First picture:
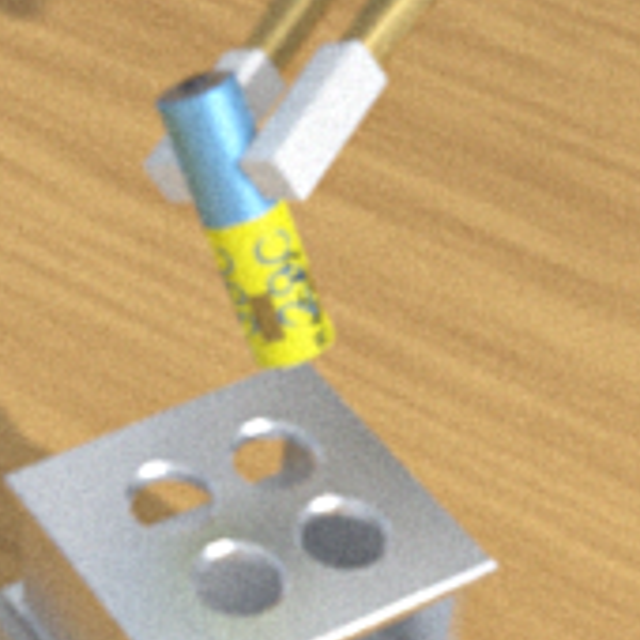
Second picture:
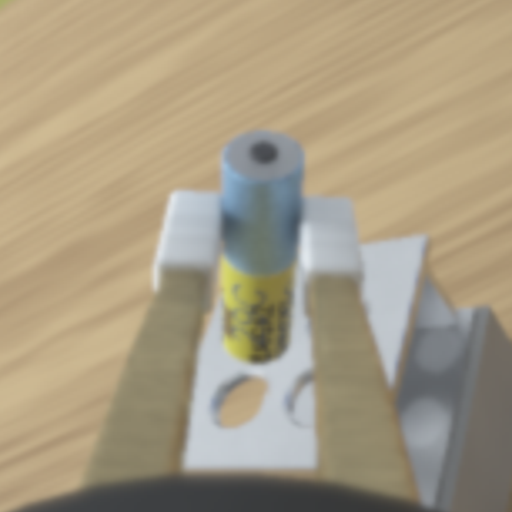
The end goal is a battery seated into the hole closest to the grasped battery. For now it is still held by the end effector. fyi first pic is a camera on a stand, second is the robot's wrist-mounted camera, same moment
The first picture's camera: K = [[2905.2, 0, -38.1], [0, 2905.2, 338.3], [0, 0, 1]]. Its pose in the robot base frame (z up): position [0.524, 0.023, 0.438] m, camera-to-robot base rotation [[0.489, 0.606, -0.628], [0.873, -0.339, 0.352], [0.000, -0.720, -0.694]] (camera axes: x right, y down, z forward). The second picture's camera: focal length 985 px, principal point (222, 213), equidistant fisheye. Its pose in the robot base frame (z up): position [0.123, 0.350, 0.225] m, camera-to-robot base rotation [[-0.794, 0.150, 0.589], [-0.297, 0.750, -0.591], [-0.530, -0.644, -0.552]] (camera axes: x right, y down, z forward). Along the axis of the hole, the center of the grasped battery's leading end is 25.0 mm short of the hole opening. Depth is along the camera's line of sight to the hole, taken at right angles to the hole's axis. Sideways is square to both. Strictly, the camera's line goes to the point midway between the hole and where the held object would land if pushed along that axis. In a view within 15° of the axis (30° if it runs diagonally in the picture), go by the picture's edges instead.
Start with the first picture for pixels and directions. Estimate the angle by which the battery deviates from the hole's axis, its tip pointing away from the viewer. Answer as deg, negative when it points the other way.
-21.0
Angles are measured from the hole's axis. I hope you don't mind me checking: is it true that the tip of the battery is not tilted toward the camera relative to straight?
No
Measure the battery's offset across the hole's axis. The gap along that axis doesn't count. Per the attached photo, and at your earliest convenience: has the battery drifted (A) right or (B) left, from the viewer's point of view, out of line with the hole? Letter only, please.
A
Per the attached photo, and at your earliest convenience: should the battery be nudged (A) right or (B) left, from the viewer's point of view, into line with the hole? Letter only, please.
B
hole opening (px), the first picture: (274, 455)
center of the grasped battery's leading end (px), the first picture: (294, 350)
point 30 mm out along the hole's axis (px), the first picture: (287, 332)
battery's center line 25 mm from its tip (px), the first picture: (245, 220)
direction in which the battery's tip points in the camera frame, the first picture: [0.37, 0.88, 0.31]
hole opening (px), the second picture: (315, 394)
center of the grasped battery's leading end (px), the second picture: (256, 338)
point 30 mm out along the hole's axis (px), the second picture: (246, 317)
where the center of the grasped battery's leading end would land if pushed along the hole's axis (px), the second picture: (313, 401)
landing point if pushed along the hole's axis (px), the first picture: (283, 451)
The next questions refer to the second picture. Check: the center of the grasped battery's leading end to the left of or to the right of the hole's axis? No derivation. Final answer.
left
